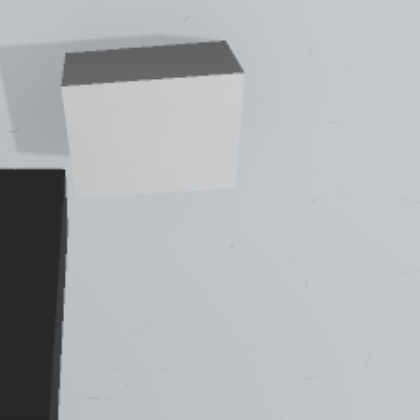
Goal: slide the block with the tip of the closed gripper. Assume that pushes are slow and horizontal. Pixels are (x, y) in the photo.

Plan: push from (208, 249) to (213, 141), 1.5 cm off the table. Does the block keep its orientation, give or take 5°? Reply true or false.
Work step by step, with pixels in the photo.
In the photo, it goes mostly up.
The center of mass is at (150, 120). Projected to the push's height, it's at (151, 127).
The push's line passes right of the center of mass.
Pushing up, right of the center of mass, turns it counterclockwise.
Answer: false
